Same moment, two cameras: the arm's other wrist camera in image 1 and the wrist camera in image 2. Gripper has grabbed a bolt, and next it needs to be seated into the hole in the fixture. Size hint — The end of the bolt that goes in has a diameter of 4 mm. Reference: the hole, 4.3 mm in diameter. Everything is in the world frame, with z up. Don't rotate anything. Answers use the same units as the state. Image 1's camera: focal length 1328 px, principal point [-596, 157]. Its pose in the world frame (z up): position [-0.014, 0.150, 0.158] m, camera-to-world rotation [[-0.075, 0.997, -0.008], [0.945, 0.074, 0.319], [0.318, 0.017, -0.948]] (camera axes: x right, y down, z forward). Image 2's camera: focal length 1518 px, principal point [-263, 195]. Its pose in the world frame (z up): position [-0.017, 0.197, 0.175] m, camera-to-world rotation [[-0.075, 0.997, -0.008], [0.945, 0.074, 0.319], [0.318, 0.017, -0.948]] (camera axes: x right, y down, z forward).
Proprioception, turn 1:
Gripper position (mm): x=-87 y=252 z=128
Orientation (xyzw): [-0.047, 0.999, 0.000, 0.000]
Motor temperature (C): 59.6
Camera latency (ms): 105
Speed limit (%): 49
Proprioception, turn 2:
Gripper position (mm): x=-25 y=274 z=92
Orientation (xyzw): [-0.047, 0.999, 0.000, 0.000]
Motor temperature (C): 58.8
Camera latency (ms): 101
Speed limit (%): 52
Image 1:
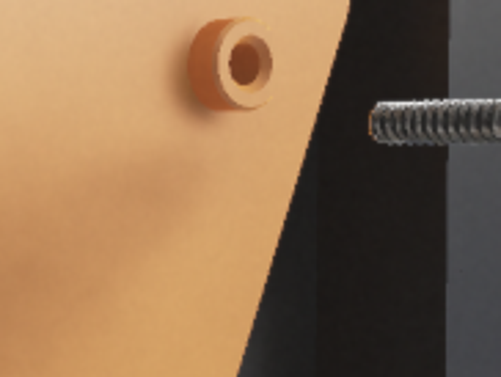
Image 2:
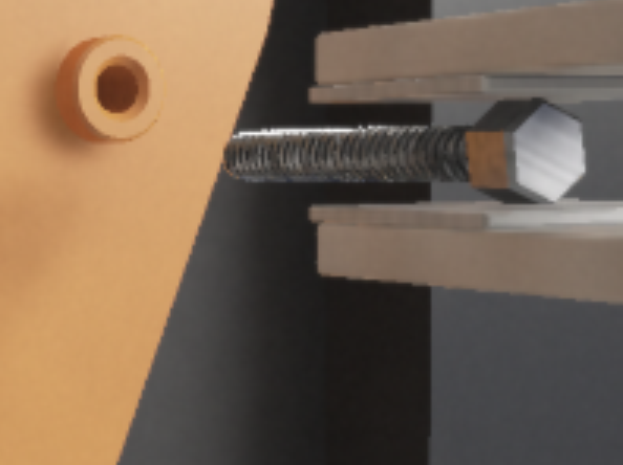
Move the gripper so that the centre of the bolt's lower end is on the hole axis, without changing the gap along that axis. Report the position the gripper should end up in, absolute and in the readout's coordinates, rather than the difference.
x=-30 y=268 z=92
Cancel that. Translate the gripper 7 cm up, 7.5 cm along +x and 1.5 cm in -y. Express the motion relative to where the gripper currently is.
x=75 y=-15 z=70
